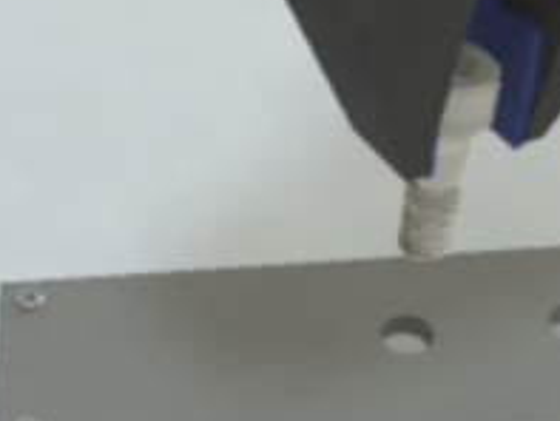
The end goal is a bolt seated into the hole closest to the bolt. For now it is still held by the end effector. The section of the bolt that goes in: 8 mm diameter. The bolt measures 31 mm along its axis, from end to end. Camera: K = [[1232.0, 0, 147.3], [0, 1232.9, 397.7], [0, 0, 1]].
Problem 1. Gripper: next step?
It's lined up and straight, so slide it straight in.

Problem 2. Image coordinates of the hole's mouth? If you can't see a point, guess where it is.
(407,333)

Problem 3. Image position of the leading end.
(423,244)

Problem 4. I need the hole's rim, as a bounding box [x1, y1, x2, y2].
[380, 315, 434, 353]

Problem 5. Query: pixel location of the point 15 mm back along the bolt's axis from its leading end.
(436,164)

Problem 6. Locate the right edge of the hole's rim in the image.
(434,338)

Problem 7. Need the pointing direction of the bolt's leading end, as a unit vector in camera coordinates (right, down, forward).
[0.05, 0.65, 0.76]

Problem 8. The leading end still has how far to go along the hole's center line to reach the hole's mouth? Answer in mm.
19.7 mm

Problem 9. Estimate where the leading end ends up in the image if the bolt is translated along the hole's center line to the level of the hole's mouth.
(408,334)

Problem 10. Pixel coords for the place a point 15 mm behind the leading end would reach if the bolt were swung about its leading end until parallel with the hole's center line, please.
(436,164)
